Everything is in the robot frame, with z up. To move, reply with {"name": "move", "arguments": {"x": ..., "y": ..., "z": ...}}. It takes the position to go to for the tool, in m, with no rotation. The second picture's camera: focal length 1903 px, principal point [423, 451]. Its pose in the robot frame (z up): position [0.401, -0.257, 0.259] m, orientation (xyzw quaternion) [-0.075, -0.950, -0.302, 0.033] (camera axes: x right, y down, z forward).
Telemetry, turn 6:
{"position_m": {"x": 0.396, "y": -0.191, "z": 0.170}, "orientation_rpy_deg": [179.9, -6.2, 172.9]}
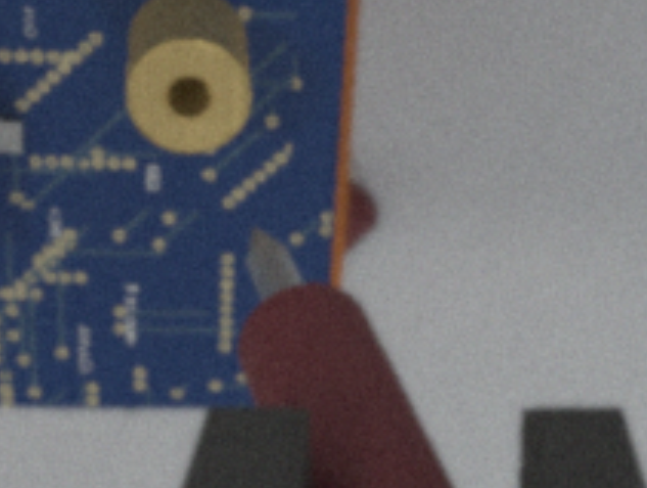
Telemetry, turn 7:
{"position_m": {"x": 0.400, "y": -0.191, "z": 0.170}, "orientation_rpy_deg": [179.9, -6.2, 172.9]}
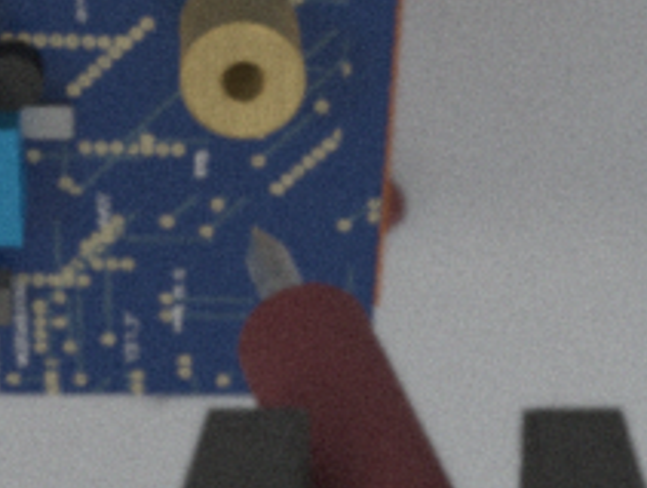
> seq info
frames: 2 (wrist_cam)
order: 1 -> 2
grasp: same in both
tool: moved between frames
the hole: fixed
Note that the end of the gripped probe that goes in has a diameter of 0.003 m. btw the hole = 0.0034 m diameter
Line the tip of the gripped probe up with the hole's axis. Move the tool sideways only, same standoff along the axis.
{"name": "move", "arguments": {"x": 0.399, "y": -0.197, "z": 0.170}}
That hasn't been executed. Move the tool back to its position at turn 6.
{"name": "move", "arguments": {"x": 0.396, "y": -0.191, "z": 0.170}}
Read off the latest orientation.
[179.9, -6.2, 172.9]
